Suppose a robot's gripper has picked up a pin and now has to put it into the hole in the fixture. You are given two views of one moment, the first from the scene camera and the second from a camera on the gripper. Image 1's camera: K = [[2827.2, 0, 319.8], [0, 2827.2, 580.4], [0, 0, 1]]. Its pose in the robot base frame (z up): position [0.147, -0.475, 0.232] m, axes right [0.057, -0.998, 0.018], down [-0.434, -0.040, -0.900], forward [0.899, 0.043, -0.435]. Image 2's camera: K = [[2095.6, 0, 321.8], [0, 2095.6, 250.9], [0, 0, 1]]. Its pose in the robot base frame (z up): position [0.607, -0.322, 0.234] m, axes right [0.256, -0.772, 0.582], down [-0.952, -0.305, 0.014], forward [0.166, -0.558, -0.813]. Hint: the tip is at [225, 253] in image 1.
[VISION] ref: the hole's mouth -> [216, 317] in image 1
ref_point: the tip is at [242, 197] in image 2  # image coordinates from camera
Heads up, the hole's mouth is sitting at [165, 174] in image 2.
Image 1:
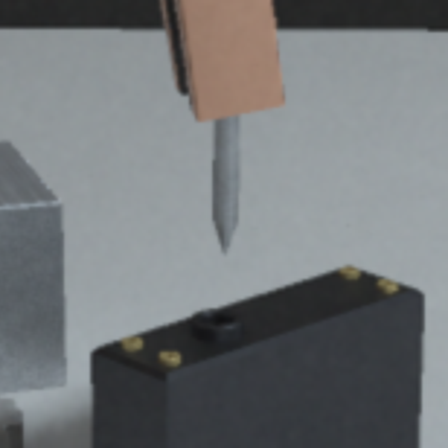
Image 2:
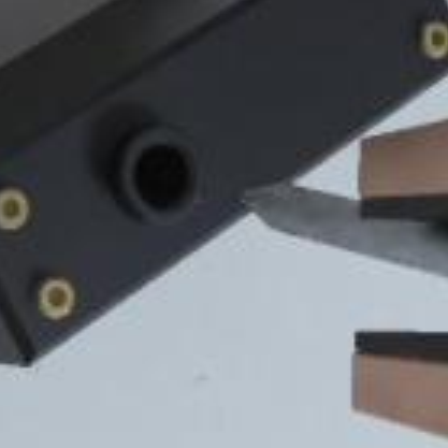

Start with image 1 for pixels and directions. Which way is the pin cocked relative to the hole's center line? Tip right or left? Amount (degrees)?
0.6° left

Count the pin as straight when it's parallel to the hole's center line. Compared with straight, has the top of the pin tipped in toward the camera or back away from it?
It has tipped 8.2 degrees in toward the camera.

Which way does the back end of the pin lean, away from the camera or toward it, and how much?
Toward the camera, 8.2 degrees.

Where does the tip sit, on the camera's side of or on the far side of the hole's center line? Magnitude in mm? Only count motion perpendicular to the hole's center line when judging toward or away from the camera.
2.2 mm to the camera's side

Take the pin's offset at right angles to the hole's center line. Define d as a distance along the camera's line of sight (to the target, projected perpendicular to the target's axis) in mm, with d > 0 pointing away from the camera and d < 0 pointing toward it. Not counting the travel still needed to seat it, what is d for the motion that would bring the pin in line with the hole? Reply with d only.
2.2

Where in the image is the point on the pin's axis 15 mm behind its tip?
[226, 180]

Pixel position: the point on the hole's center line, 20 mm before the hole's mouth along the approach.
[217, 216]

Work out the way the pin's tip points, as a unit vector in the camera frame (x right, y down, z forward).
[-0.03, 0.83, 0.56]

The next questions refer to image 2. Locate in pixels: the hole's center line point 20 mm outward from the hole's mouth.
[271, 171]

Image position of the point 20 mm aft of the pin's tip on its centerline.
[355, 226]

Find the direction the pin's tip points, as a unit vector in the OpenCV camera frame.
[-0.56, -0.16, 0.82]

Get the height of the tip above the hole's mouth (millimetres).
13.5

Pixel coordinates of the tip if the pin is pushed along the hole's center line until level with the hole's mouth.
[172, 198]

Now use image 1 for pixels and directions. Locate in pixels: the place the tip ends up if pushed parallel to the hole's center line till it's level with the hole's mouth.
[224, 321]

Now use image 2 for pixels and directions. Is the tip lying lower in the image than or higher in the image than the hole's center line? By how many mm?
2.5 mm lower
